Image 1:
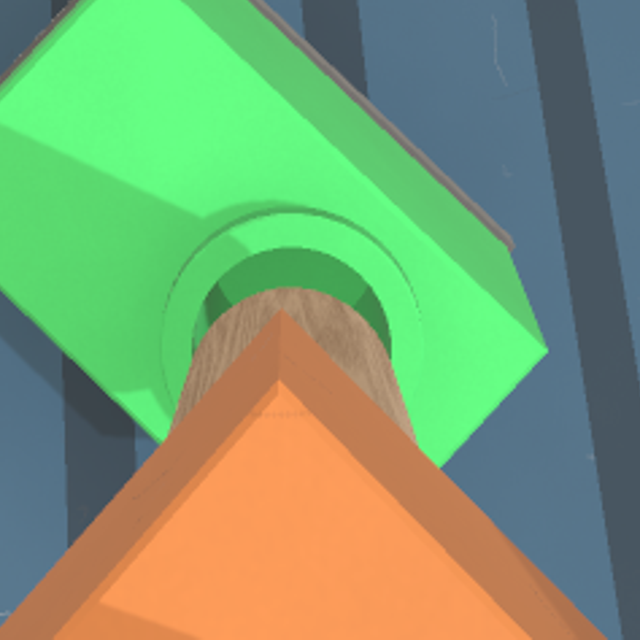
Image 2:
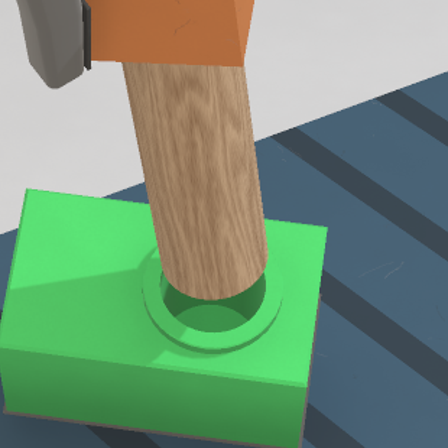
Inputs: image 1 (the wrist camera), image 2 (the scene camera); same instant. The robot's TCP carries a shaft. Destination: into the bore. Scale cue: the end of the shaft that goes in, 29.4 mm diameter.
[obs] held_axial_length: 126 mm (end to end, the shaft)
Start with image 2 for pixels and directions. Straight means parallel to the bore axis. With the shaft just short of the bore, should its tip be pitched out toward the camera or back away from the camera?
Back away from the camera
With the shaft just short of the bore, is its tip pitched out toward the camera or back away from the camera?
Out toward the camera
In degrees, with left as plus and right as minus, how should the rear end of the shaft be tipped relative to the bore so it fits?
-7°
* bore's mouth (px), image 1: (291,348)
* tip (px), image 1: (291,402)
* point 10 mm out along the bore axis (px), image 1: (291,377)
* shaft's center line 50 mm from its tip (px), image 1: (291,509)
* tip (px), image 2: (214,256)
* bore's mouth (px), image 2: (212,284)
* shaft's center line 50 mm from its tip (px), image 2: (195,137)
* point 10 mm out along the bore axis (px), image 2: (213,268)
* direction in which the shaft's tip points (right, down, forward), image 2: [0.10, 0.53, 0.84]
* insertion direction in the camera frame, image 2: [-0.02, 0.38, 0.93]
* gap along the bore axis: 17.6 mm
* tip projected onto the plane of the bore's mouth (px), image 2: (213,284)
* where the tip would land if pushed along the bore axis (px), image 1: (291,349)
